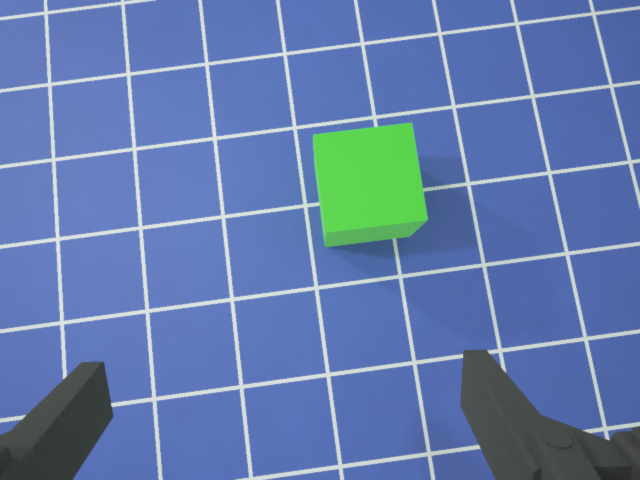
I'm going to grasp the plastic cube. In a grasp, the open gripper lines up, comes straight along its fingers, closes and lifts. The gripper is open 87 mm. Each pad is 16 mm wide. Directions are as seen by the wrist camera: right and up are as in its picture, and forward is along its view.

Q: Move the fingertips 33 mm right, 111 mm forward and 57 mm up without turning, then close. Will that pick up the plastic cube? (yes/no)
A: yes
